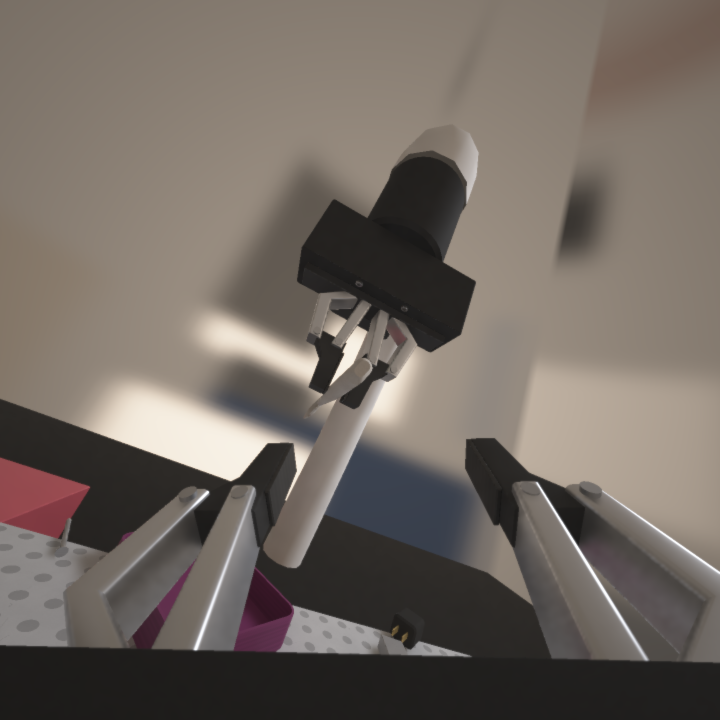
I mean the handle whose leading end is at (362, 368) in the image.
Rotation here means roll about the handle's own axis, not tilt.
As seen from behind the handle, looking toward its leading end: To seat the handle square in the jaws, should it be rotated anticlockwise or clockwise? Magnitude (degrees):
Clockwise, 18°
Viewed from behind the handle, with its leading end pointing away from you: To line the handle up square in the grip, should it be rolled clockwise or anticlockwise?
Clockwise
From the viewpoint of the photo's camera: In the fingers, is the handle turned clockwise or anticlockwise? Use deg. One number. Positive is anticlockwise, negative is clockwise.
-18
